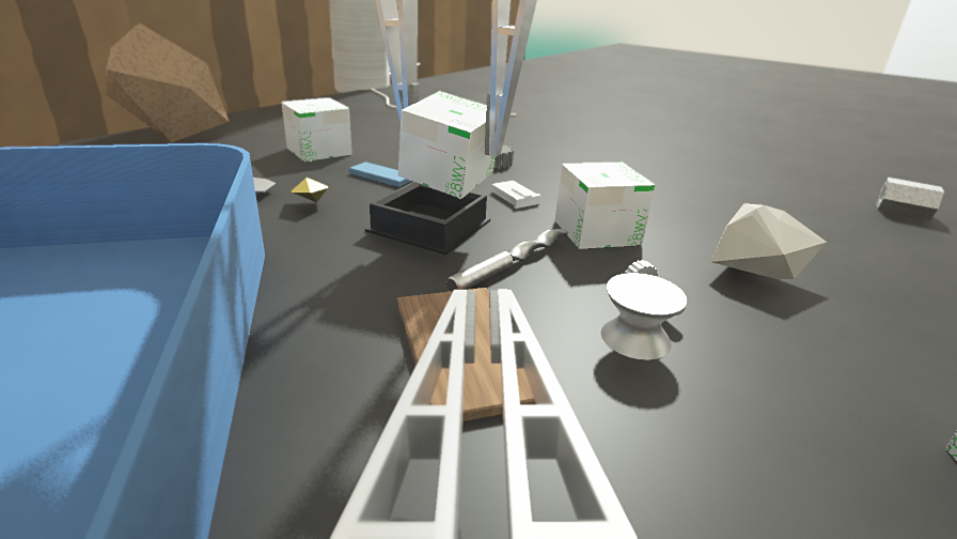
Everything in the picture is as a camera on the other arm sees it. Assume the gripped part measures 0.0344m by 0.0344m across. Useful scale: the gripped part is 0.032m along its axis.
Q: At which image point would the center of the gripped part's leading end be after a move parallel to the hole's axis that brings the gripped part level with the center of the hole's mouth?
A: (446, 202)
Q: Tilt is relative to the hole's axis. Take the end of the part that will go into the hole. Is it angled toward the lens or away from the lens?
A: Away from the lens
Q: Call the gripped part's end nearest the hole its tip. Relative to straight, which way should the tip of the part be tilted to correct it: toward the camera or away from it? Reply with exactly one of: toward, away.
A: toward
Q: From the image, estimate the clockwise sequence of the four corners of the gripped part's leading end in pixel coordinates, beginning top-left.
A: (397, 176), (433, 152), (492, 172), (461, 199)
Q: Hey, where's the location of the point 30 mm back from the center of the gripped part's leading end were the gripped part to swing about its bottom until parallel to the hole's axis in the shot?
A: (448, 112)
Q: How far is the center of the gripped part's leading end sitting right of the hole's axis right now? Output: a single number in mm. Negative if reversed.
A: 8.2
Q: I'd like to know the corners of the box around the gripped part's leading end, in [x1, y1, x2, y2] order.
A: [397, 152, 492, 199]
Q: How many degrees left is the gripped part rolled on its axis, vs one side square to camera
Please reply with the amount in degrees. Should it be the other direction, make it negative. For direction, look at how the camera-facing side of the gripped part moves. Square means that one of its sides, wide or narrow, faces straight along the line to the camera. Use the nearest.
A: 26
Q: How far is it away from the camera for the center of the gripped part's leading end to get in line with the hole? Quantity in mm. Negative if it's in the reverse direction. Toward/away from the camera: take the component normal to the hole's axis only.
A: 4.7
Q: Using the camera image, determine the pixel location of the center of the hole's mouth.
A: (430, 199)
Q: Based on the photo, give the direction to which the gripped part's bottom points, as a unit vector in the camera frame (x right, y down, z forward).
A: [-0.13, 0.80, 0.58]
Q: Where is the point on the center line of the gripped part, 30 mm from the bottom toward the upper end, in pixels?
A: (453, 115)
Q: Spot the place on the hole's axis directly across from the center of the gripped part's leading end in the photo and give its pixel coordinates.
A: (430, 170)
